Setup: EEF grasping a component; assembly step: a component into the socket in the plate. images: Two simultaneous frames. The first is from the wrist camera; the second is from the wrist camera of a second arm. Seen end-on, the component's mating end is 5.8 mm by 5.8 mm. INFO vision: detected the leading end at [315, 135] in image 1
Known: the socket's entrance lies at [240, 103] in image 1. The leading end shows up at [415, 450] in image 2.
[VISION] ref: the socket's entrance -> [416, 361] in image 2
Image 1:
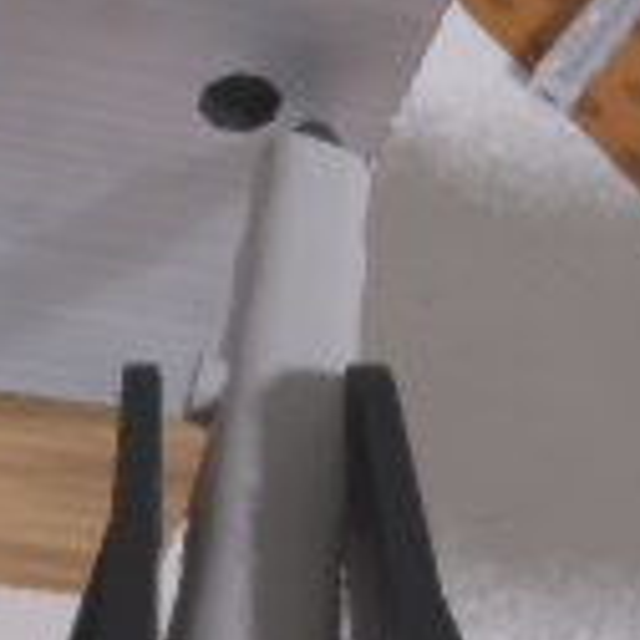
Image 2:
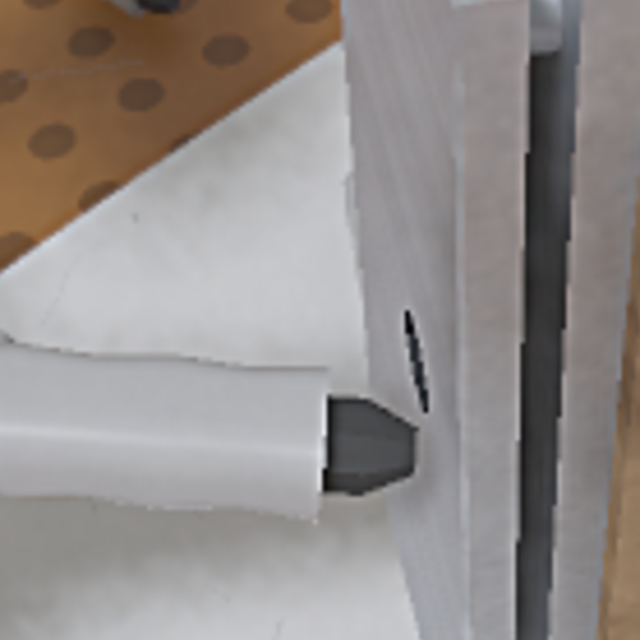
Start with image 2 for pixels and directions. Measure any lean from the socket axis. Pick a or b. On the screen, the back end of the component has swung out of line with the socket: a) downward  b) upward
b
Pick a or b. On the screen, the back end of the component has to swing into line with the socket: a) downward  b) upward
a
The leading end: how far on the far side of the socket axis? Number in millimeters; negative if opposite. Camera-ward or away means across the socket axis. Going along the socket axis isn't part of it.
-3.5
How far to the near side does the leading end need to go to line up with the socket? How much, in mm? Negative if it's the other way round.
-3.5
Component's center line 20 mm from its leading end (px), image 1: [292, 317]
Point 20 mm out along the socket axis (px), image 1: [253, 322]
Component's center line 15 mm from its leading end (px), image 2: [179, 432]
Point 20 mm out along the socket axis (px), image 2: [115, 420]
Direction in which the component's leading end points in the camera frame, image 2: [0.99, 0.07, 0.15]
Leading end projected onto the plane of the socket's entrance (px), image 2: [438, 446]
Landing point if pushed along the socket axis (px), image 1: [314, 120]
